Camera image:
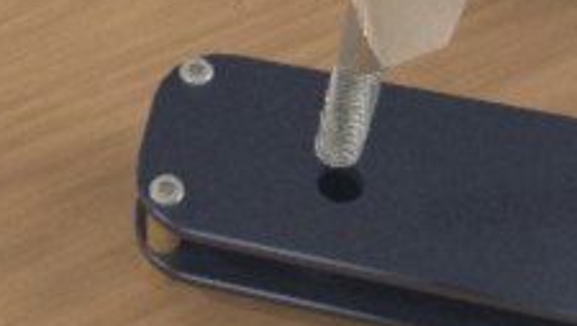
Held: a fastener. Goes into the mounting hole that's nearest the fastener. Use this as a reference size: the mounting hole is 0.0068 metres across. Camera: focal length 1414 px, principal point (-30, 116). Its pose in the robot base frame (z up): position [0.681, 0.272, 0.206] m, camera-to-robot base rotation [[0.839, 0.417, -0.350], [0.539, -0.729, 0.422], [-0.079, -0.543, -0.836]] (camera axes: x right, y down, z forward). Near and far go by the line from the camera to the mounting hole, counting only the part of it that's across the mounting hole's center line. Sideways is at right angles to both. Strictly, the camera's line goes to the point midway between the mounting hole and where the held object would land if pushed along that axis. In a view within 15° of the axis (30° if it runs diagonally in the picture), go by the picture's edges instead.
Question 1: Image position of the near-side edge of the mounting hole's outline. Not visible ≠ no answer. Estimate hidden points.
(335, 202)

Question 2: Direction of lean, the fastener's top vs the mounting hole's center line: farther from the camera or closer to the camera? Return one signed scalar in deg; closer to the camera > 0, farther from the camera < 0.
1

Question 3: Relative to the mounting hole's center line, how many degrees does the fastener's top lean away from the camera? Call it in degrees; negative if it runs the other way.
-1

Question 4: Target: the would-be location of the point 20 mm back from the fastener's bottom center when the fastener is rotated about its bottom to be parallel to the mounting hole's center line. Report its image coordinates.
(361, 59)

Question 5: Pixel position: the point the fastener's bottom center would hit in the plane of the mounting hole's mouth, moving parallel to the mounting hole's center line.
(317, 225)

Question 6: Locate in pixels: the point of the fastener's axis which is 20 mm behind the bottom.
(360, 62)

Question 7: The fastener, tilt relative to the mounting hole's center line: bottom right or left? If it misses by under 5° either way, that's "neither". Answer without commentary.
neither

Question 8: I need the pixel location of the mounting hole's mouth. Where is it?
(340, 182)

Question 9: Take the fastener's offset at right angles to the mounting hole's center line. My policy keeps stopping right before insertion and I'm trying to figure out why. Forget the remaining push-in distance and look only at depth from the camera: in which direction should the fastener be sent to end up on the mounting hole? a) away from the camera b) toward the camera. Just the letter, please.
a

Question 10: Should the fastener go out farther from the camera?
Yes

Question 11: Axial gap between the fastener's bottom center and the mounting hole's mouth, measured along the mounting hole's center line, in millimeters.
20.9 mm

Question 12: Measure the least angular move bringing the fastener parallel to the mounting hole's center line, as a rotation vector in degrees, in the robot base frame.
[-1, 0, 0]

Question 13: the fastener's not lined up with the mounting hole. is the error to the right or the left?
to the left

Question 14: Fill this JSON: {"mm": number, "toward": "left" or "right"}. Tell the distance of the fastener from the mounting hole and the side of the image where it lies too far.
{"mm": 1.5, "toward": "left"}

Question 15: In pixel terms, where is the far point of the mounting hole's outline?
(345, 163)

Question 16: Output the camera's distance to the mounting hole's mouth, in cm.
21.2 cm

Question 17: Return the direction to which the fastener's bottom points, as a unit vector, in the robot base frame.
[0.00, 0.02, -1.00]

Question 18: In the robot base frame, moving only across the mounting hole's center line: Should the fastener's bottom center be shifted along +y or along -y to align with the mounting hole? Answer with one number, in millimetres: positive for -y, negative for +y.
-8.0

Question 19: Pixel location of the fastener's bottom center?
(338, 148)

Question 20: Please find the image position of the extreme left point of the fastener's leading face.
(315, 142)
